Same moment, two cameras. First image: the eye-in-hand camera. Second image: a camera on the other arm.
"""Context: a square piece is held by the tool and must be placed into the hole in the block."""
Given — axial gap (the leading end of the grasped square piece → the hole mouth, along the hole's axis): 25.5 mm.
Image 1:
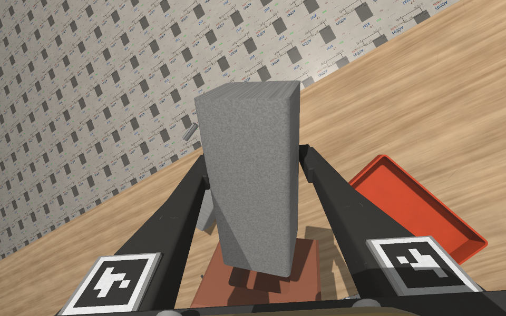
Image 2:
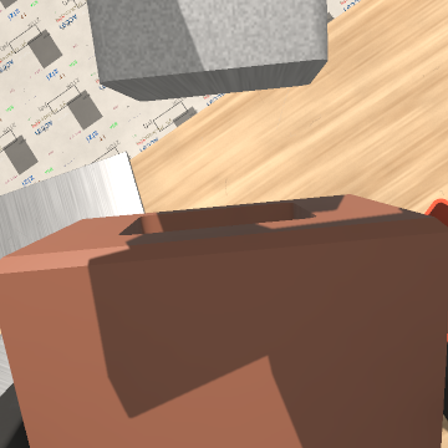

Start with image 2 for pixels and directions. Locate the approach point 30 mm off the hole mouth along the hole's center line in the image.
[202, 64]

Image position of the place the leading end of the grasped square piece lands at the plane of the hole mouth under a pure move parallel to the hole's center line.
[230, 218]

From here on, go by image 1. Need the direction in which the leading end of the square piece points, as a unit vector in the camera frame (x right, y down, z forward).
[0.07, 0.89, 0.44]

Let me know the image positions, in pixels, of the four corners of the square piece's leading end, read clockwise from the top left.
[243, 219], [298, 227], [289, 278], [222, 264]

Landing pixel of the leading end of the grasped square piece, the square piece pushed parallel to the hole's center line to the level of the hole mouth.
[264, 272]

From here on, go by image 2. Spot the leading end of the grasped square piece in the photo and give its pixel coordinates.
[218, 83]

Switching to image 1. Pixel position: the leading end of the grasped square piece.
[262, 244]

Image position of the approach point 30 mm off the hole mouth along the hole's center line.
[260, 230]

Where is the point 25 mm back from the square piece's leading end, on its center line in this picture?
[260, 212]

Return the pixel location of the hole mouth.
[262, 263]

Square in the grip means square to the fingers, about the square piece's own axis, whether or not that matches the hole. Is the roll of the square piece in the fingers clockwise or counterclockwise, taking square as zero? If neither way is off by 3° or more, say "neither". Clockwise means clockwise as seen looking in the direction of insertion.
clockwise

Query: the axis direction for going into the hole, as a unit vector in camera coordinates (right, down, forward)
[0.07, 0.89, 0.44]

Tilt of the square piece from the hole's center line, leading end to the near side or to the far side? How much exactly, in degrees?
0°

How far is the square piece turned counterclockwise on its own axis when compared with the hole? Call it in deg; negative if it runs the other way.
-4

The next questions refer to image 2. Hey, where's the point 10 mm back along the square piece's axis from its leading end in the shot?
[213, 24]

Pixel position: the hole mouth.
[217, 216]

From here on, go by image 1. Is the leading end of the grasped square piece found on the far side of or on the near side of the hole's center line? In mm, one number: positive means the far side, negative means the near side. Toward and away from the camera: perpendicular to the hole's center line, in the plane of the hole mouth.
-7.0
